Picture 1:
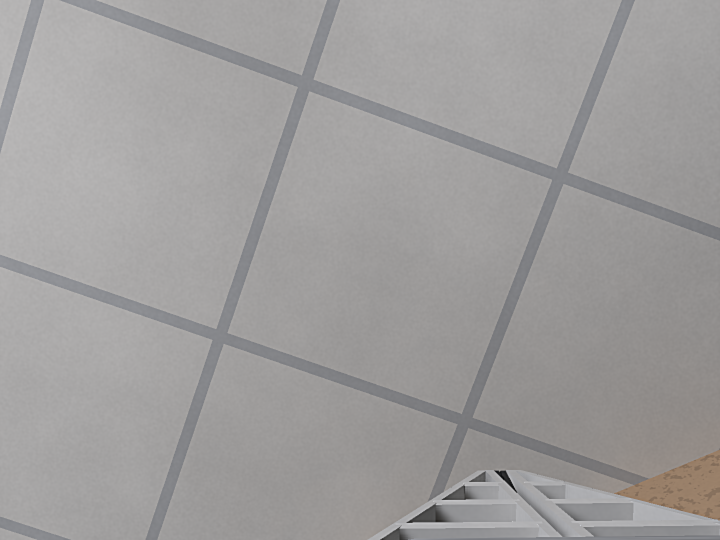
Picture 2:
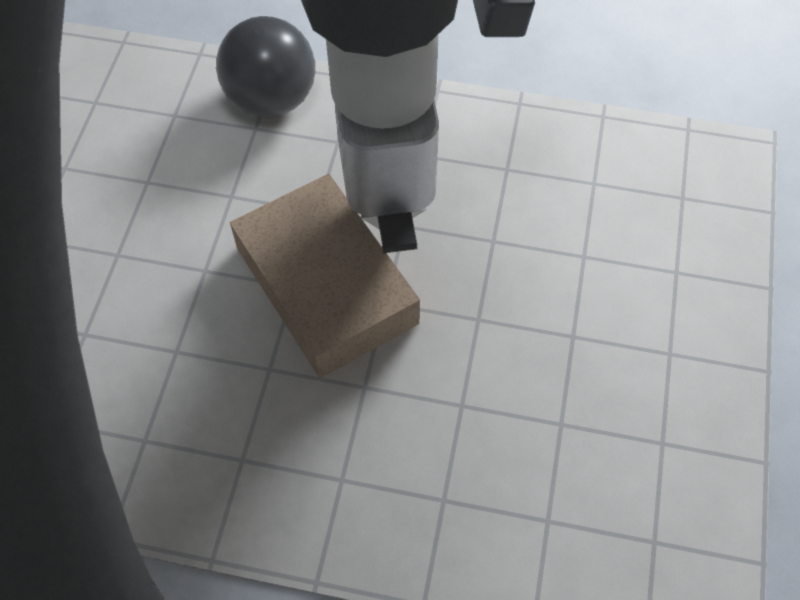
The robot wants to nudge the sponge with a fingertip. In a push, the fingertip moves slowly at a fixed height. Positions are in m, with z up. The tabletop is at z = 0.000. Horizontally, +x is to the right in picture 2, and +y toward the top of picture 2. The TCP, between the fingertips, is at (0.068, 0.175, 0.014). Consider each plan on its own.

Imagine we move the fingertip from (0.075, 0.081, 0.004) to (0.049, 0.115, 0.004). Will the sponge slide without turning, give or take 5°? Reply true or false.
true

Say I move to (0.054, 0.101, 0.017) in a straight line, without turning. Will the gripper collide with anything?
Yes

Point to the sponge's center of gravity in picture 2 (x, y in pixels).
(324, 272)

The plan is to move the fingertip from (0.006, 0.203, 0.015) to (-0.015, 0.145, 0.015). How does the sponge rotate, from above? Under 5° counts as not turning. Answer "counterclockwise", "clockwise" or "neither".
counterclockwise

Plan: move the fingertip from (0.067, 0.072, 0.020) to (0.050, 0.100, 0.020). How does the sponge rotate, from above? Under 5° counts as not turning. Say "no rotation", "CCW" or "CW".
no rotation

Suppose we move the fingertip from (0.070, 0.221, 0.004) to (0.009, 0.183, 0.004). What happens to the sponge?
It slides, and turns counterclockwise by about 30° (seen from above).

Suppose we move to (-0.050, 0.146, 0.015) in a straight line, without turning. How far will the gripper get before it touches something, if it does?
About 0.004 m

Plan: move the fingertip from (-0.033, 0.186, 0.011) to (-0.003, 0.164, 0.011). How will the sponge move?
It slides along with almost no turn.

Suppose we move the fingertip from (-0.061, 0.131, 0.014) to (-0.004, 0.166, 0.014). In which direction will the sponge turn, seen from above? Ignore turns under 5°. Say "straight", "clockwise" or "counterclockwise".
clockwise

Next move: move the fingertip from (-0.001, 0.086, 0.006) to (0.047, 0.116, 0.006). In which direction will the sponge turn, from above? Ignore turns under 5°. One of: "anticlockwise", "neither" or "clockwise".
anticlockwise

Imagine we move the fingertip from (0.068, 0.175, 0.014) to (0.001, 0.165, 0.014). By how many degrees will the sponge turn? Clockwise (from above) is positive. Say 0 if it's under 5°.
-43

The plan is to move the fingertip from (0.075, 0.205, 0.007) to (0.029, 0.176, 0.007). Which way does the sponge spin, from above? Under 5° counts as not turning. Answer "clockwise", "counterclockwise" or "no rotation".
counterclockwise

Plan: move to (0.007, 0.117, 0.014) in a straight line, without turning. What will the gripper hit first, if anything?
The sponge

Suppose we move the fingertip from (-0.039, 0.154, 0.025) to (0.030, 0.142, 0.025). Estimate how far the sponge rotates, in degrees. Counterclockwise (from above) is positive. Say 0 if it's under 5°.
-23

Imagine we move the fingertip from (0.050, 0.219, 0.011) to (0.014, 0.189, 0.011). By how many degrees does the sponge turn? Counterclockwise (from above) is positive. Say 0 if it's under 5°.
24
